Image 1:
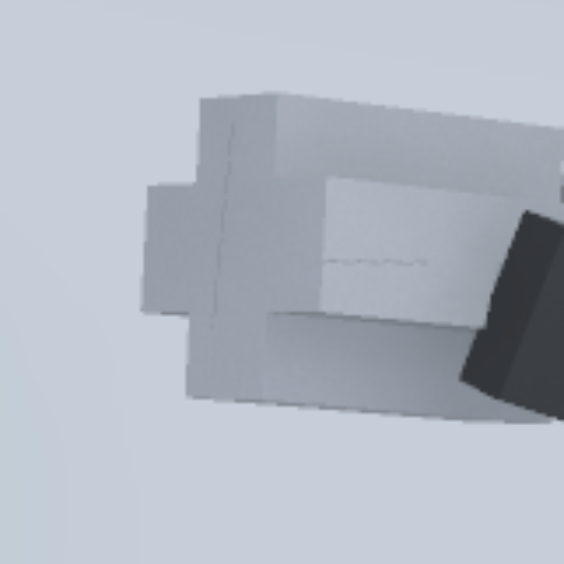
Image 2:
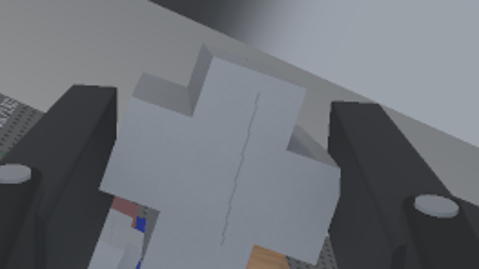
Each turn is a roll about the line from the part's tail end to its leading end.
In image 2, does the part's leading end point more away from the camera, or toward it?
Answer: Away

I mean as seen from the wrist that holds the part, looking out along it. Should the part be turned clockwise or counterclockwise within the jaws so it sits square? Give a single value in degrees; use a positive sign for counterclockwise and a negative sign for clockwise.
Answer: 16.0

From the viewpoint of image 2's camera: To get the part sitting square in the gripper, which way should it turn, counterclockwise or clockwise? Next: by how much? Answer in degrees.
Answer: 16.0° counterclockwise

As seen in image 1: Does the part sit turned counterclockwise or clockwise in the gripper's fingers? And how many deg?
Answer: 16.0° counterclockwise

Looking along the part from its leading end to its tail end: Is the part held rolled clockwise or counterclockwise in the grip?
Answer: Counterclockwise
